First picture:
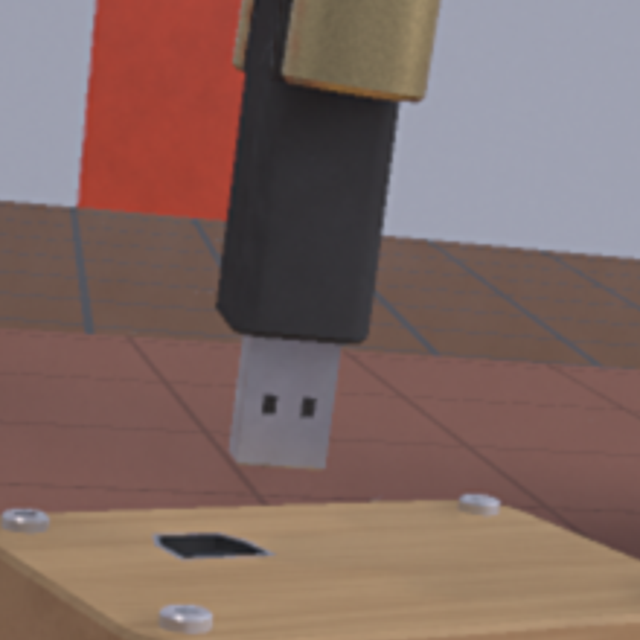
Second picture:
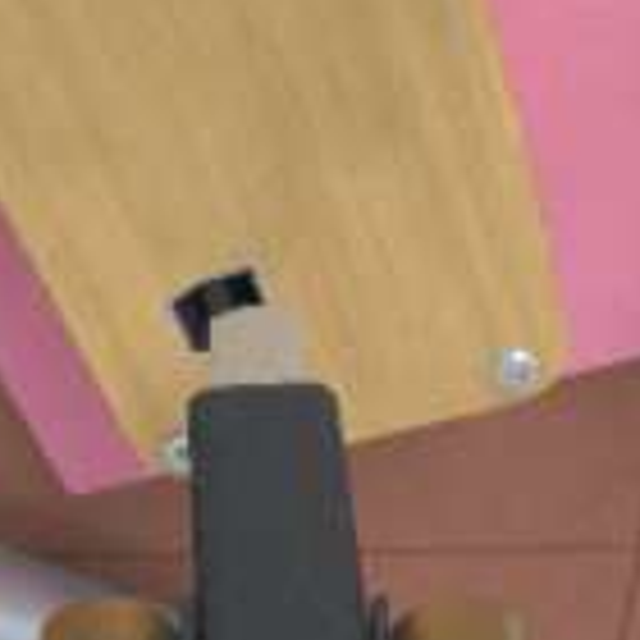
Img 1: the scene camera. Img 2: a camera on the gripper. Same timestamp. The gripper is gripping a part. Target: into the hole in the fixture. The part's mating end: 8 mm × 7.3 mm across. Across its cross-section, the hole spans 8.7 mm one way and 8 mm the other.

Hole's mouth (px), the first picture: (206, 545)
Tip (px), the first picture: (273, 457)
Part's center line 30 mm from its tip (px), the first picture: (316, 129)
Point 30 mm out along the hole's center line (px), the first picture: (239, 220)
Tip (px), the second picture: (253, 342)
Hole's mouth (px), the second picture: (223, 316)
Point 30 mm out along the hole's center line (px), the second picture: (221, 565)
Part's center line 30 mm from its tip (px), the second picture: (278, 610)
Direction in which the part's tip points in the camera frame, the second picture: [-0.07, -0.70, 0.71]
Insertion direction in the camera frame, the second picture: [-0.02, -0.72, 0.70]
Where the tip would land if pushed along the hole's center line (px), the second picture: (252, 274)
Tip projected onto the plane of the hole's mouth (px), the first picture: (263, 555)
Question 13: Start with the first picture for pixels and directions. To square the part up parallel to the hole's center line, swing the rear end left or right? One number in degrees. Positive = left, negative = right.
1.5
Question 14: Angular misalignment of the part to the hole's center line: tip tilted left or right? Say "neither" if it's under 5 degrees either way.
neither
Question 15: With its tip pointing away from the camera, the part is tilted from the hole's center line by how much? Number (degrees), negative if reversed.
2.7
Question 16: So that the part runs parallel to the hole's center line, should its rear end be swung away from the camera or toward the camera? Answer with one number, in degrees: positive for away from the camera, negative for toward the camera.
2.7
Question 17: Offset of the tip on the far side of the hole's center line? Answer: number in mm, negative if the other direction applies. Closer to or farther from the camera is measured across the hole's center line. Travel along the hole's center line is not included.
-1.7
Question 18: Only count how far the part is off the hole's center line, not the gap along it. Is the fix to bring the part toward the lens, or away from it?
Away from the lens, 1.7 mm.
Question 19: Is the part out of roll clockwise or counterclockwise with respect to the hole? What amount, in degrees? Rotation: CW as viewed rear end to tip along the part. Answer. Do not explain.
Clockwise, 17.9 degrees
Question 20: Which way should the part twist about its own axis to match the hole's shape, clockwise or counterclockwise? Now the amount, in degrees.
Counterclockwise, 17.9 degrees
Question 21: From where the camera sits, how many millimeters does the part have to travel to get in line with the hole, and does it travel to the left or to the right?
5.2 mm, to the left
